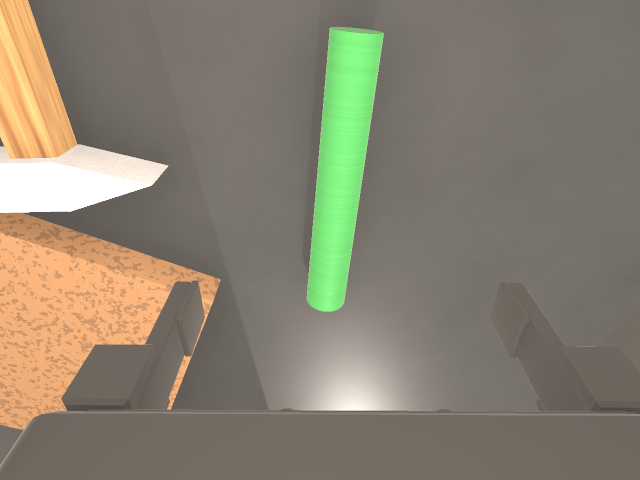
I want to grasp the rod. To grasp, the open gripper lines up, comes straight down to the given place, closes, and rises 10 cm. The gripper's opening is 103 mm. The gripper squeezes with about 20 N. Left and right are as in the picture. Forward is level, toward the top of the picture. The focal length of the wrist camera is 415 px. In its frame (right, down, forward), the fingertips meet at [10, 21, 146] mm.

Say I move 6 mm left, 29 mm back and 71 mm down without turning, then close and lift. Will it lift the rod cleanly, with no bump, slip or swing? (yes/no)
no

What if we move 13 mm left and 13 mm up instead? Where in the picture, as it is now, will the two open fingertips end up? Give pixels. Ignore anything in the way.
[150, 325] and [467, 326]

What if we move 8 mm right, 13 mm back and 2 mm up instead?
[228, 330] and [510, 331]

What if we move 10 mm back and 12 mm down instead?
[213, 298] and [477, 300]

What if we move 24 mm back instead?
[211, 348] and [480, 349]
